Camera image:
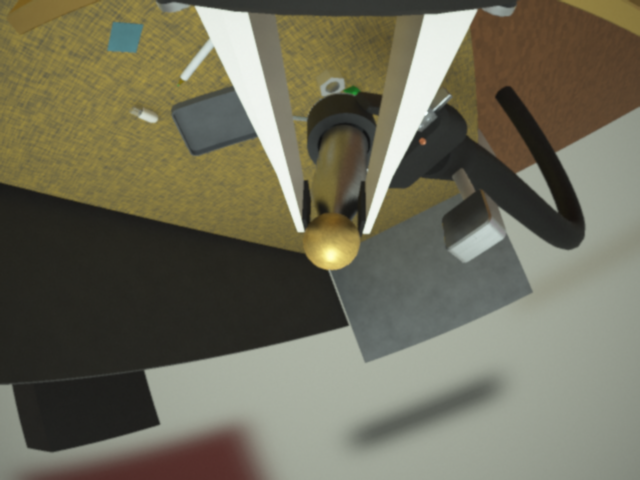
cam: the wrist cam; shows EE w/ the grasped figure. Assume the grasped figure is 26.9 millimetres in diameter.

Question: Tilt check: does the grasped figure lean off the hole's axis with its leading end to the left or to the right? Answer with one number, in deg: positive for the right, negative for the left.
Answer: 9.4
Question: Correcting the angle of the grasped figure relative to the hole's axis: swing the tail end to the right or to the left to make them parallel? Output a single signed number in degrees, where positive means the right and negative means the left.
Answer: 9.4
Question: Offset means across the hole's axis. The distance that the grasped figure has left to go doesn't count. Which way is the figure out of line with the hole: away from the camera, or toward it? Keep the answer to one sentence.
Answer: It is out of line toward the camera.
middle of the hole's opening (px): [344, 145]
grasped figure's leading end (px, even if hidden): [344, 144]
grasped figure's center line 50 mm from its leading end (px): [336, 203]
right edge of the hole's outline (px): [370, 141]
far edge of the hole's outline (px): [347, 166]
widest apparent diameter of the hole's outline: 53 px
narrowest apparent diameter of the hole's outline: 44 px
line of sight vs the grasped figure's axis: 33.7°
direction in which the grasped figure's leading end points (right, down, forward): [0.13, -0.76, 0.64]
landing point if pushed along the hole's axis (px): [344, 142]
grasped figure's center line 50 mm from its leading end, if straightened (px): [354, 202]
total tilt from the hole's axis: 9.5°
